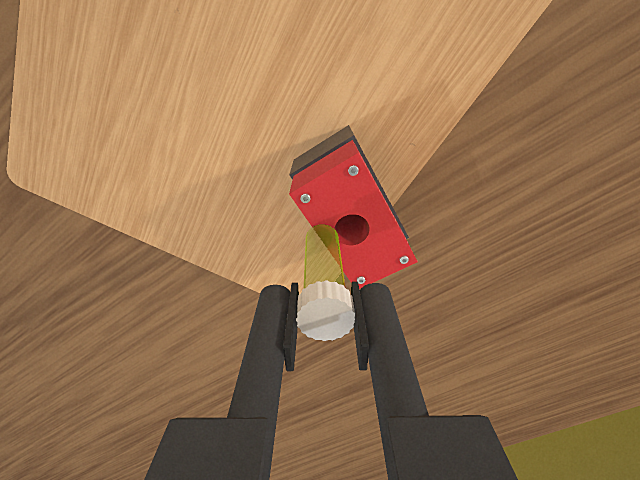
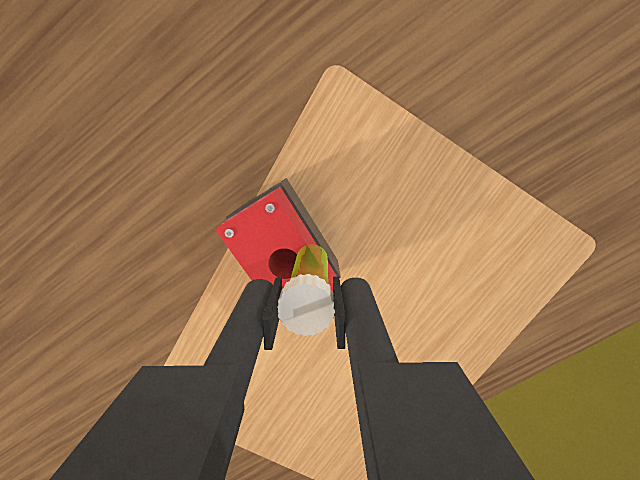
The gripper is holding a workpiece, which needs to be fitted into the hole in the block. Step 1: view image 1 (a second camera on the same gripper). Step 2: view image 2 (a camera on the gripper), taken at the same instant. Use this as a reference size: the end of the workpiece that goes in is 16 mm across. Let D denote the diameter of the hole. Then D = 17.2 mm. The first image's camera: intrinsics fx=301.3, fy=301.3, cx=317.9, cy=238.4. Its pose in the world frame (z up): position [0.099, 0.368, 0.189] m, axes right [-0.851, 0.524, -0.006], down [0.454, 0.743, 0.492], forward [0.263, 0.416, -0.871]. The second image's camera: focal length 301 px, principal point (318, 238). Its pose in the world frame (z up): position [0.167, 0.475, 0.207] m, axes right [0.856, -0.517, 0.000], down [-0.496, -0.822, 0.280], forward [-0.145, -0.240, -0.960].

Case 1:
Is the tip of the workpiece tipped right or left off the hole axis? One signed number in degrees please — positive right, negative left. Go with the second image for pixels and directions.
+1

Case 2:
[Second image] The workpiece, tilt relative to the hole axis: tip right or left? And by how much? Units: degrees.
1 deg right

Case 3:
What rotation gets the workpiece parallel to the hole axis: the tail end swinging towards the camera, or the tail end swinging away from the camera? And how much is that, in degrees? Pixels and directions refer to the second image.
1 deg away

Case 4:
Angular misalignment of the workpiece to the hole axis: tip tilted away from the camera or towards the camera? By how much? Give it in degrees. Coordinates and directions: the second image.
1 deg away

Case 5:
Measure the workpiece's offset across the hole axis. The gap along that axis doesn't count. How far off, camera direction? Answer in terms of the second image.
6 mm too close to the camera.

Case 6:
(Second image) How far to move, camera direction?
6 mm away from the camera.
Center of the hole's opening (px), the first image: (351, 230)
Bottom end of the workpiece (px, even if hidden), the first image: (321, 237)
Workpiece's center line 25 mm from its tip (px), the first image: (323, 268)
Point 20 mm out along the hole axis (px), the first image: (356, 252)
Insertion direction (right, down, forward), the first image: [0.01, -0.49, 0.87]
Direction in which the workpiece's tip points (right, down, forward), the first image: [-0.01, -0.51, 0.86]
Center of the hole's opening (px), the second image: (284, 263)
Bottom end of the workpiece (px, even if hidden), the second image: (312, 258)
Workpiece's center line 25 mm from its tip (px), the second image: (309, 277)
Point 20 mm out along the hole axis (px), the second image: (279, 279)
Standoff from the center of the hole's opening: 1 mm
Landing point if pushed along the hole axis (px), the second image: (312, 257)
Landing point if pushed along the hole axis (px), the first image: (321, 236)
